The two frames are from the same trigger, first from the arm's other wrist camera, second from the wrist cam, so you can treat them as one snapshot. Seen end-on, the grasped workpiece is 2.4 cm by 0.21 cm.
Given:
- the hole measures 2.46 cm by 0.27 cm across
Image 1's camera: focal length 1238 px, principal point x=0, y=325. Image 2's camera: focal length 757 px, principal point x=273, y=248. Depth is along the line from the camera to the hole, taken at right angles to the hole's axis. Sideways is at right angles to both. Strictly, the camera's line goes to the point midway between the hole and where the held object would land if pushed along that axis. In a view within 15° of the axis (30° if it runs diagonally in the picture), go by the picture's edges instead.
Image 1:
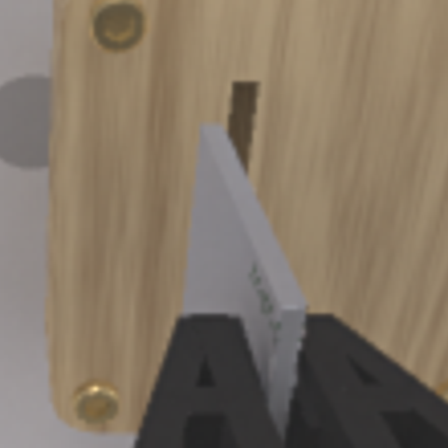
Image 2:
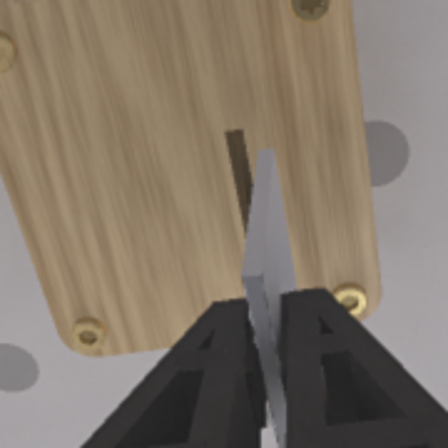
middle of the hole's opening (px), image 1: x=233, y=188
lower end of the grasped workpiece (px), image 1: x=199, y=231
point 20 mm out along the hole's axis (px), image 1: x=269, y=292
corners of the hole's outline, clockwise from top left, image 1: x=232, y=81, x=259, y=81, x=233, y=283, x=209, y=283
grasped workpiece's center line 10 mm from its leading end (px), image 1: x=219, y=284
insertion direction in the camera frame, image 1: [-0.02, -0.58, 0.81]
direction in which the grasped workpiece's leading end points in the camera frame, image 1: [-0.06, -0.56, 0.82]
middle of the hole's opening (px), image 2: x=248, y=205
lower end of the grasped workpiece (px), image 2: x=279, y=225
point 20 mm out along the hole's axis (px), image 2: x=243, y=271
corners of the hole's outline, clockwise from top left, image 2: x=224, y=131, x=242, y=128, x=269, y=272, x=252, y=274
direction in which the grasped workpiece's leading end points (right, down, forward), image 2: [0.04, -0.50, 0.86]
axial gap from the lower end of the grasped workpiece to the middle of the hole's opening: 8.6 mm
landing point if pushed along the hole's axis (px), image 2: x=279, y=200
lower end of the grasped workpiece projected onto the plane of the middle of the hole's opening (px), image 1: x=187, y=189
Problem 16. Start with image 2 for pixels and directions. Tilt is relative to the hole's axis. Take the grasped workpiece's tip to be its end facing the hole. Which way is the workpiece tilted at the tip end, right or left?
Right
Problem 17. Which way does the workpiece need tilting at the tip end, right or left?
Left
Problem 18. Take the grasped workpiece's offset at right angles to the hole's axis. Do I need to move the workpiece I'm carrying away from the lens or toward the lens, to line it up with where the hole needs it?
I need to move it away from the lens.
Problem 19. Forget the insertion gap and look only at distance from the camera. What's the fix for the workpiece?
Move it away from the camera.
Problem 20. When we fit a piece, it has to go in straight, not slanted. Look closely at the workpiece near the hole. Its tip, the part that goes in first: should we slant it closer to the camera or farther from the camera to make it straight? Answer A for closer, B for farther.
B
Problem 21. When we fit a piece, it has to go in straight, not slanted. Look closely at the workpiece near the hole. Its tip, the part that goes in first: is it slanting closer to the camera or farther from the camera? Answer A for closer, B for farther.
A
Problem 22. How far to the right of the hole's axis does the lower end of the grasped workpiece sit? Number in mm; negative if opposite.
4.7
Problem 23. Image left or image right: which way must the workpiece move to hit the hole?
Image left
